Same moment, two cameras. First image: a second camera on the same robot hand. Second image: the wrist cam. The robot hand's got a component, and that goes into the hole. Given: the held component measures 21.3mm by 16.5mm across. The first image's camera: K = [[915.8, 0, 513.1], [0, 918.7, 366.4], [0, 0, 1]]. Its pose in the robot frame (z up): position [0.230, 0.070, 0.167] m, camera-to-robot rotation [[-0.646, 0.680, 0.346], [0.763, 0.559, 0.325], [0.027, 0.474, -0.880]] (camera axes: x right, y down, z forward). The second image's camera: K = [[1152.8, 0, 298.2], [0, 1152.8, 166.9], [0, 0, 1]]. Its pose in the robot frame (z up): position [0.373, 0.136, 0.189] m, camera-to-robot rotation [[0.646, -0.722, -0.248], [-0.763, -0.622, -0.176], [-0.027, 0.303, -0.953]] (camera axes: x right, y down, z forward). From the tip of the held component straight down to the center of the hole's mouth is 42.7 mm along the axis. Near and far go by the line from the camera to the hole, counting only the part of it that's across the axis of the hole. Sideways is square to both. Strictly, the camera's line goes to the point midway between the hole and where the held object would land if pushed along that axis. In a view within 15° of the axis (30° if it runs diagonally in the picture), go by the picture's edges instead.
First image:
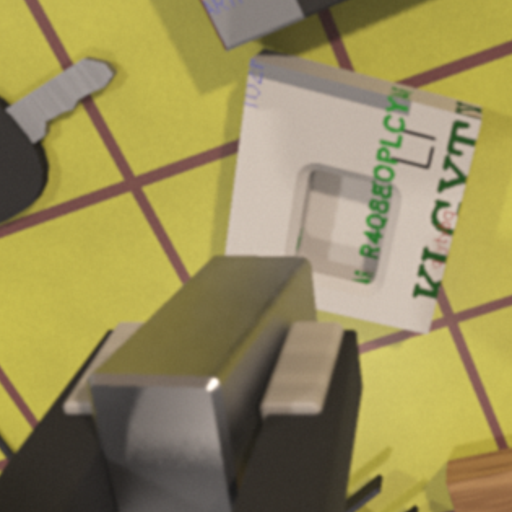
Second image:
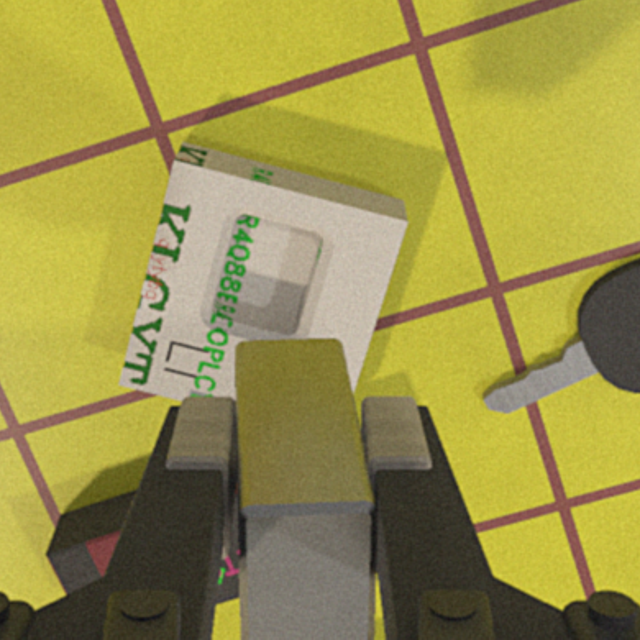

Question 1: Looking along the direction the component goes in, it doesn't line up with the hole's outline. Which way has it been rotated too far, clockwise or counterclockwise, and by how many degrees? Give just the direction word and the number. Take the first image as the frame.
counterclockwise 15

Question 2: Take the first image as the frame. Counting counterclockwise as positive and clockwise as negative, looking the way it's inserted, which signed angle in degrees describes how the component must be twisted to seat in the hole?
-15°
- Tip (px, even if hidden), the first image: x=269, y=315
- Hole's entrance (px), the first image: x=341, y=232
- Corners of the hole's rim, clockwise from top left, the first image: x=307, y=170, x=393, y=191, x=372, y=290, x=291, y=271
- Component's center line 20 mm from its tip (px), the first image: x=227, y=370
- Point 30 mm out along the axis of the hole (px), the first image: x=318, y=291
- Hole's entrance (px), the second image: x=266, y=279
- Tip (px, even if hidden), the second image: x=288, y=397
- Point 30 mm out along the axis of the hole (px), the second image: x=256, y=352
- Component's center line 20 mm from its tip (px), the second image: x=296, y=472
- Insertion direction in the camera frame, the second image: [0.03, -0.30, 0.95]
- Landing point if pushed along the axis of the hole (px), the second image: x=296, y=286
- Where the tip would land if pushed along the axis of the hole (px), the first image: x=312, y=226
